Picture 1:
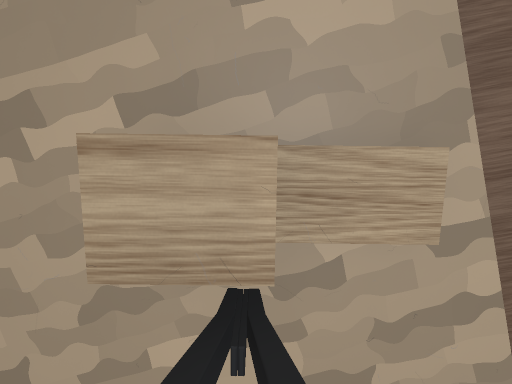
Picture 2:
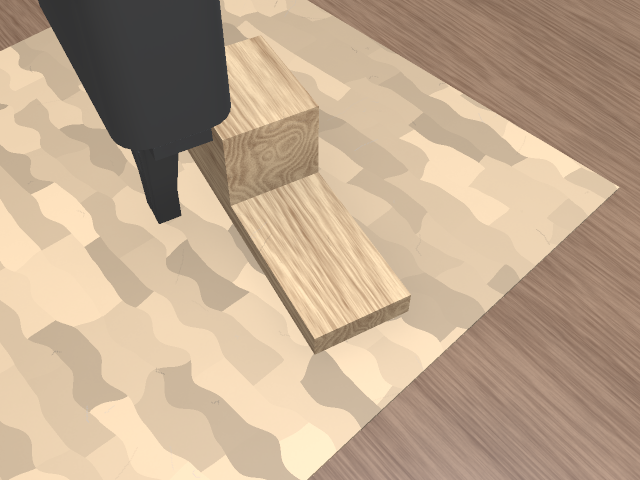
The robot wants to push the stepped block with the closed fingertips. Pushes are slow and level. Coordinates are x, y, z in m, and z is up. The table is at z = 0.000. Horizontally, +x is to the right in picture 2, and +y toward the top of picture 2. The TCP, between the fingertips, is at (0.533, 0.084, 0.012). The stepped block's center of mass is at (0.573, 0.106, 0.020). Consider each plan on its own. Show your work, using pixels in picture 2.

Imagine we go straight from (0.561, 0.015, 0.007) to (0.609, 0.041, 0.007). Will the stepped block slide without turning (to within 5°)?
Center of mass: (263, 158)
Path: (219, 363) to (350, 304)
Looking along the push, its line passes 0.075 m right of the center of mass.
Pushing on the right turns it counterclockwise.
Answer: No

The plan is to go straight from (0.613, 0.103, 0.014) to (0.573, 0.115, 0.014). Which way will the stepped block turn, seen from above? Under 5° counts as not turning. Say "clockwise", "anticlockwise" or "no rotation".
Center of mass: (263, 158)
Path: (358, 172) to (263, 152)
Looking along the push, its line passes 0.008 m right of the center of mass.
Pushing on the right turns it counterclockwise.
Answer: anticlockwise

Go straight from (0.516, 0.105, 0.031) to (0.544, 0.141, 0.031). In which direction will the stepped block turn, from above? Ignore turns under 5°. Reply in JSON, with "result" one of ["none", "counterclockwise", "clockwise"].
Center of mass: (263, 158)
Path: (122, 140) to (198, 82)
Looking along the push, its line passes 0.044 m left of the center of mass.
Pushing on the left turns it clockwise.
Answer: {"result": "clockwise"}

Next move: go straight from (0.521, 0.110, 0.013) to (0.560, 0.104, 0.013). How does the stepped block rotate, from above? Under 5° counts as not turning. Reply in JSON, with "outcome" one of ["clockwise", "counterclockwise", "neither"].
Center of mass: (263, 158)
Path: (144, 163) to (233, 174)
Looking along the push, its line passes 0.005 m right of the center of mass.
The fingertip meets that side 38° from head-on, so it slides along it, and the force ends up near the center of mass.
Answer: {"outcome": "neither"}

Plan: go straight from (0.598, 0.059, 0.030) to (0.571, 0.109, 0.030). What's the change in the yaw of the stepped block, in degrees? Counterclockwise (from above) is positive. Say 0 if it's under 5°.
Center of mass: (263, 158)
Path: (323, 229) to (257, 136)
The line of the push goes through the center of mass.
That leaves almost no lever to turn it.
Answer: 0

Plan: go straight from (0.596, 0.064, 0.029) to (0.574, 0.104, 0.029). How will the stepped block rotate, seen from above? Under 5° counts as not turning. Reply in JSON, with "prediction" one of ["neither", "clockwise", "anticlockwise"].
Center of mass: (263, 158)
Path: (317, 218) to (264, 145)
The line of the push goes through the center of mass.
That leaves almost no lever to turn it.
Answer: {"prediction": "neither"}

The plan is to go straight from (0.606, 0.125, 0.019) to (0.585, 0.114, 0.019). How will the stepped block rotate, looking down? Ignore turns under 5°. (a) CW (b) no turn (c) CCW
Center of mass: (263, 158)
Path: (339, 130) to (292, 147)
Looking along the push, its line passes 0.001 m right of the center of mass.
That leaves almost no lever to turn it.
Answer: b

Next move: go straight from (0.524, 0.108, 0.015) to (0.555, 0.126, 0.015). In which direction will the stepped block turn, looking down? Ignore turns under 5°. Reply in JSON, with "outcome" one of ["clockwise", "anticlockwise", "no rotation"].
Center of mass: (263, 158)
Path: (149, 161) to (226, 133)
Looking along the push, its line passes 0.026 m left of the center of mass.
Pushing on the left turns it clockwise.
Answer: {"outcome": "clockwise"}
